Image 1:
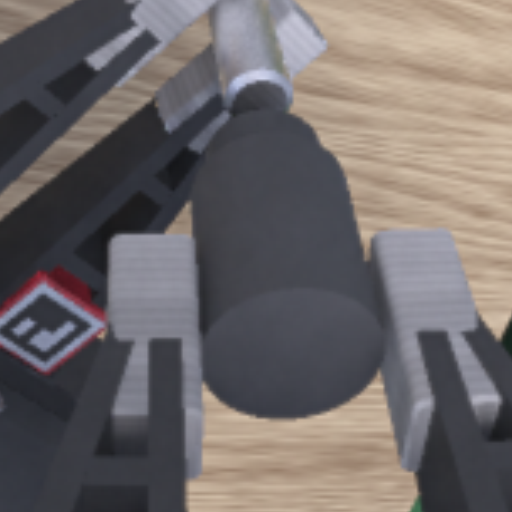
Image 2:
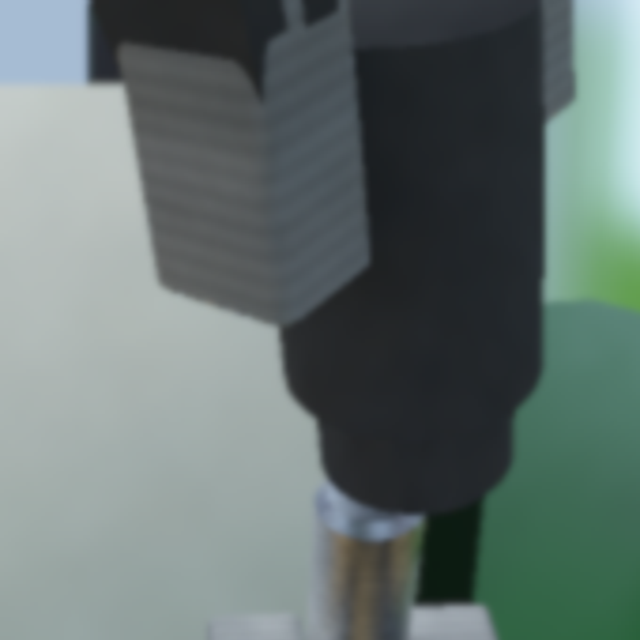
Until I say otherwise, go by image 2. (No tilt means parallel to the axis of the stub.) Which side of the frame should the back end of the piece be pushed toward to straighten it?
Right
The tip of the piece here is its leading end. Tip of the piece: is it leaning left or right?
Right.
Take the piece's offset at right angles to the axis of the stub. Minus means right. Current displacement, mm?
-4 mm
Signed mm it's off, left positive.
-4 mm
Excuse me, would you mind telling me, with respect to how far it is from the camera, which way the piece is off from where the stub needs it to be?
Too near the camera
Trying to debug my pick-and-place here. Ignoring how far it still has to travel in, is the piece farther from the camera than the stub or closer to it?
Closer
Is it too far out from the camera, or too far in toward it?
Too far in toward the camera, 2 mm.
